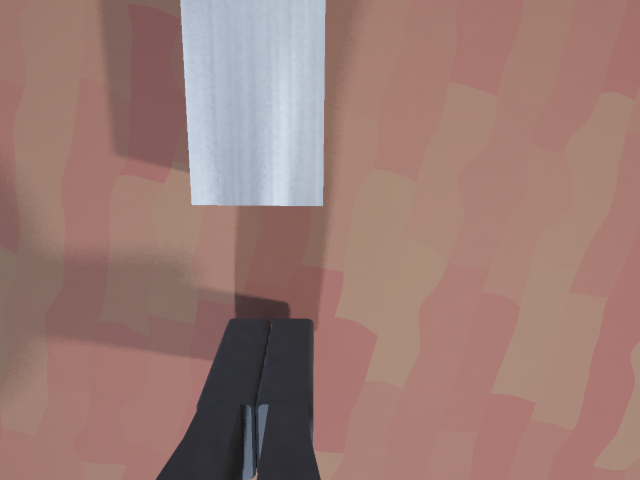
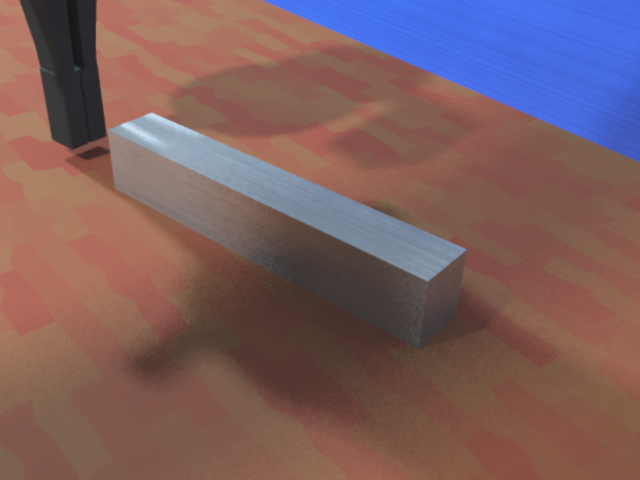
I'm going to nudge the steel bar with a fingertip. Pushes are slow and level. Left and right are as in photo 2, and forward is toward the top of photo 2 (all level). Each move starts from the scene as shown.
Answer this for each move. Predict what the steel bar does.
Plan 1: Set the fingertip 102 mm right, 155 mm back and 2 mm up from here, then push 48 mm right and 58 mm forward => It slides, and turns counterclockwise by about 25° (seen from above).
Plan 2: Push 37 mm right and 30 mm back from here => It slides along with almost no turn.
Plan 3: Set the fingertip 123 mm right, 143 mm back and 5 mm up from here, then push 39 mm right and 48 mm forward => It slides, and turns counterclockwise by about 30° (seen from above).
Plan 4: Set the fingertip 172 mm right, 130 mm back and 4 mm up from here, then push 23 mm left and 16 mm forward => It slides along with almost no turn.
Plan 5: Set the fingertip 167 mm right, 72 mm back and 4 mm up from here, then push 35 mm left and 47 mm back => It slides, and turns clockwise by about 20° (seen from above).
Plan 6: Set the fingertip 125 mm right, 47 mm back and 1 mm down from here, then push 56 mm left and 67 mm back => It slides, and turns clockwise by about 40° (seen from above).
